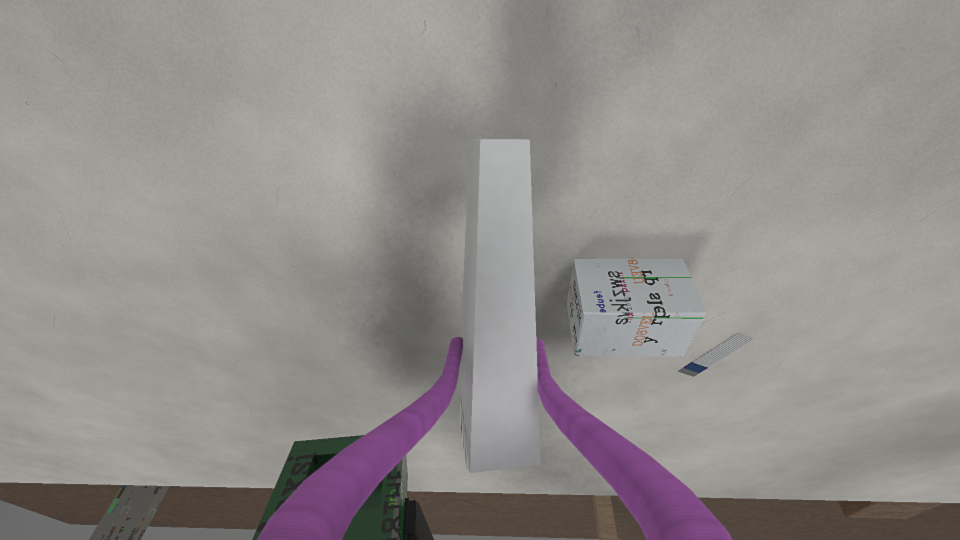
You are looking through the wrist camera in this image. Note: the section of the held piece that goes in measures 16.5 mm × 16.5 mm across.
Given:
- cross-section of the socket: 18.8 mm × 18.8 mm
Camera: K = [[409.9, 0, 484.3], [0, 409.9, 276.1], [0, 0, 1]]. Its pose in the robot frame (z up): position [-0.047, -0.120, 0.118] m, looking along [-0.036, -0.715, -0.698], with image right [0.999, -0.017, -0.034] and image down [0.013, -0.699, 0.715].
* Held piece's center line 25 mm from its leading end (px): (494, 362)
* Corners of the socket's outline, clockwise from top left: (313, 455), (386, 448), (379, 507), (291, 517)
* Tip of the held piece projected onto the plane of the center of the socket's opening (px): (493, 447)
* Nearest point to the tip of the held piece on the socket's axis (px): (343, 476)
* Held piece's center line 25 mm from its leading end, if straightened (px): (494, 362)
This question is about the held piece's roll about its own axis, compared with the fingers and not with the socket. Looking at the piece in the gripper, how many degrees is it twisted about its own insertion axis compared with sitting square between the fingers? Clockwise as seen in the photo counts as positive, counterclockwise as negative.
-10°
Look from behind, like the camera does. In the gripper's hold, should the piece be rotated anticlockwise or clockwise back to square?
It should be rotated clockwise by 10 degrees.
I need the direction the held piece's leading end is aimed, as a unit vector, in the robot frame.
[0.00, -0.89, 0.45]
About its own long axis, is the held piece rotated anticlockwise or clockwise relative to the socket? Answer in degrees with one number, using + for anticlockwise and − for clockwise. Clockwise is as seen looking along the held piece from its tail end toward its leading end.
0
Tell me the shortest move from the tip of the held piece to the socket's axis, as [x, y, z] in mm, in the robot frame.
[-36.3, 5.5, 10.9]
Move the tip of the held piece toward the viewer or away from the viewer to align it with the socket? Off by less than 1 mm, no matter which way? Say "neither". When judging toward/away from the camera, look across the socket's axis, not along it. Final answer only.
Toward
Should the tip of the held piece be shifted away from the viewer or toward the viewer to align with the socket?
Toward
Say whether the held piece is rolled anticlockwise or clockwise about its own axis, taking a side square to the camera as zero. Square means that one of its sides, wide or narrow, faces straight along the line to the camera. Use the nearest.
Anticlockwise
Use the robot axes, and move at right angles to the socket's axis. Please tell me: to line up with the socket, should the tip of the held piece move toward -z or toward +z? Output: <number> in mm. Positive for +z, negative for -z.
10.9
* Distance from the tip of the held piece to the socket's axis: 38.3 mm
